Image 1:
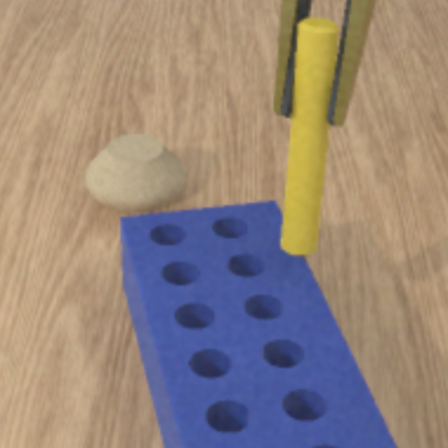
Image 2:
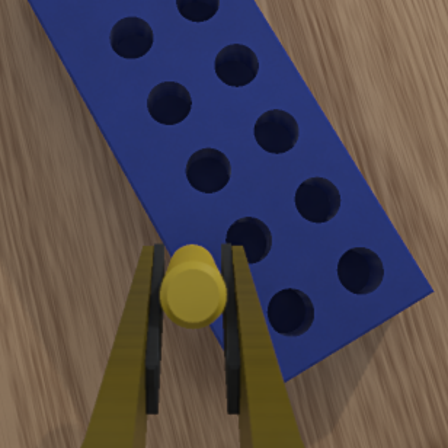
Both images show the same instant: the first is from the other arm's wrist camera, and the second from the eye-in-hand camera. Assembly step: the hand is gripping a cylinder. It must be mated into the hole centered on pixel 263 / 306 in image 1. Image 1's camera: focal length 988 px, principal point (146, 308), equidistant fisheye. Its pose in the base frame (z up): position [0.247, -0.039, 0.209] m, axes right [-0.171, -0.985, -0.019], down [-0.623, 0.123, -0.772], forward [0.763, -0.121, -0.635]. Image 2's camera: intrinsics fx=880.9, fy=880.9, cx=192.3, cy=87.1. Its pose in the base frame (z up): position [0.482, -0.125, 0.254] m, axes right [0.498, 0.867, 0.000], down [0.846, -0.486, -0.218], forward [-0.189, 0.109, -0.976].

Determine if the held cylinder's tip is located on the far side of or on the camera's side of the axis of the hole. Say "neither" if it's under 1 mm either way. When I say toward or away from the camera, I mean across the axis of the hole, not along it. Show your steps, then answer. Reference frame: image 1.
Leading end at (298, 249), hole at (263, 306)
Gap along the axis ≈ 4.9 mm
Pushed straight in, it lands at (297, 261)
Its miss has a component of 47.7 px away from the camera
Scale that way ≈ 2.05 px/mm
Offset = 47.7 / 2.05 = 23.3 mm
=> Far side
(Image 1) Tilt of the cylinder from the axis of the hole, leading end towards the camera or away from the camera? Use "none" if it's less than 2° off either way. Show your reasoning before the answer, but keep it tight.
If it were straight, the cylinder would be seen about 54° from end-on
It's seen about 59° from end-on
Its upper end leans 59 - 54 = 5° away from the camera, so its leading end points towards the camera
=> Towards
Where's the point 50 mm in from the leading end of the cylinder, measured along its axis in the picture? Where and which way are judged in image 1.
(312, 96)
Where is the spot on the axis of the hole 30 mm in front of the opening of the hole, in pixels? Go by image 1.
(269, 221)
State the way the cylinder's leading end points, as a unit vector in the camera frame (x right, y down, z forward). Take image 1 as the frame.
[-0.01, 0.82, 0.57]
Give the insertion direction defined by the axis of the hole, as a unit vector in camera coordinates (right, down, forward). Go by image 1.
[0.02, 0.77, 0.63]
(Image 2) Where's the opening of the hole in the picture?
(208, 170)
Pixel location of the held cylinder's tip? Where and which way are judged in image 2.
(192, 267)
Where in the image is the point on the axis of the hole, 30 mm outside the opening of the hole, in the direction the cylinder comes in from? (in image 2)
(210, 153)
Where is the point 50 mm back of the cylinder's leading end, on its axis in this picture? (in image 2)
(192, 284)
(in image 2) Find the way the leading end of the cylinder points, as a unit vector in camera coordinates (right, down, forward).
[0.00, 0.14, 0.99]
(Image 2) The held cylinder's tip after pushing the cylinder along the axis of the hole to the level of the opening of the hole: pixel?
(192, 267)
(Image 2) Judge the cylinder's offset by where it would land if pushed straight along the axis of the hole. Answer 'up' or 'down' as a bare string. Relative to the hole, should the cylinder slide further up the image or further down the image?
up
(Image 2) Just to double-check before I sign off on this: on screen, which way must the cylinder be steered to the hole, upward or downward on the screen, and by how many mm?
Upward, 24.5 mm
